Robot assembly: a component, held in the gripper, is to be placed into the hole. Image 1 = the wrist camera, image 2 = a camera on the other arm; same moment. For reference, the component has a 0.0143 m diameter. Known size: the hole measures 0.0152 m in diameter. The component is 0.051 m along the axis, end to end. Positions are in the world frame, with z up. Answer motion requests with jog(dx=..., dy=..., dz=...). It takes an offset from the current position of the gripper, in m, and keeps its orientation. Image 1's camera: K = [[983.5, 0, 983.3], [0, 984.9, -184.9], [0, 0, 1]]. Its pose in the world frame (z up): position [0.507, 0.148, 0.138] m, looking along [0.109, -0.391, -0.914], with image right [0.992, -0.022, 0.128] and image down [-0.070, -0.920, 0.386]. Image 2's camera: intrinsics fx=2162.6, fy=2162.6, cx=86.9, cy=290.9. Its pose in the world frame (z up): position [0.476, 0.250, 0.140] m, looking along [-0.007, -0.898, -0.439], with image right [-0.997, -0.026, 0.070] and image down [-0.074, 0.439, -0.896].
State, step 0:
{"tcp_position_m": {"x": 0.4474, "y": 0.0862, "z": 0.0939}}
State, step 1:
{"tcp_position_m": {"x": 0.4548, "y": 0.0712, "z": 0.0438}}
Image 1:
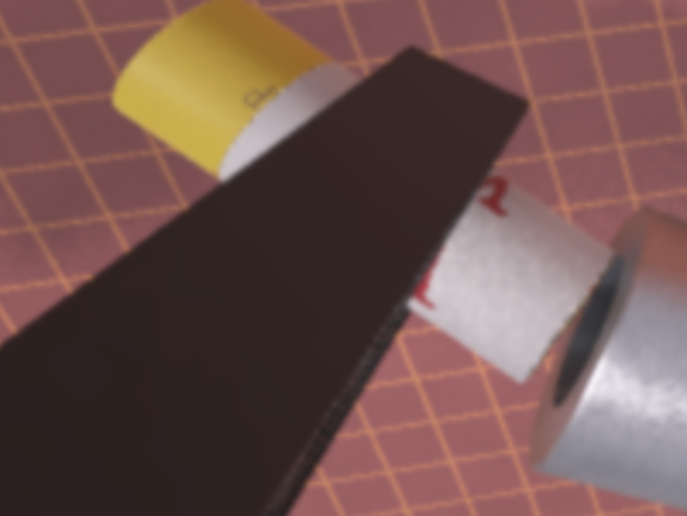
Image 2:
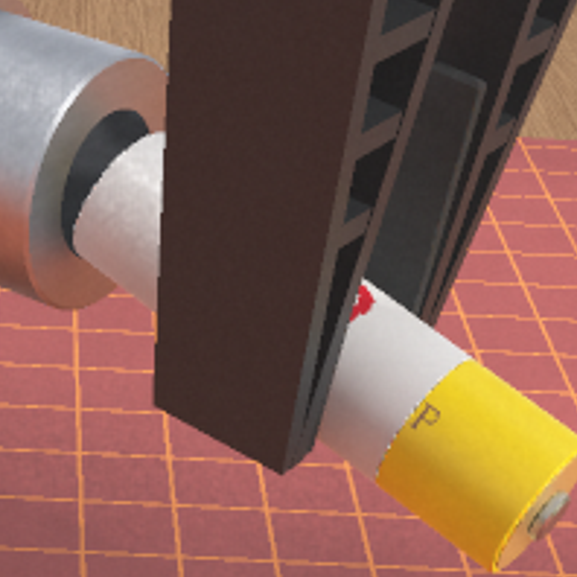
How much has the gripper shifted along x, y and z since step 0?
{"x": 0.0074, "y": -0.0150, "z": -0.0501}
